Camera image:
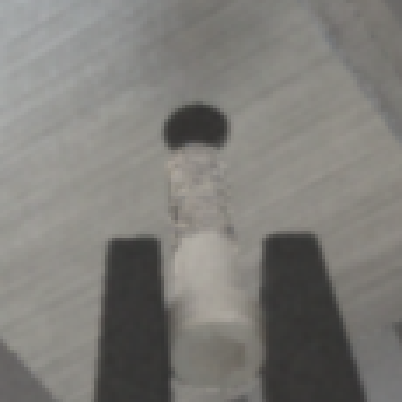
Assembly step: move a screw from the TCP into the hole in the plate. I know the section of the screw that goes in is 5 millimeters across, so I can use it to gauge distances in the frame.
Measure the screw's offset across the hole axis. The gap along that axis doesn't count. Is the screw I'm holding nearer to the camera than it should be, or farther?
It's nearer than it should be.
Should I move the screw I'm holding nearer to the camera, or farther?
I should move it farther.
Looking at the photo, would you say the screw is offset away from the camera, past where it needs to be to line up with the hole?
No
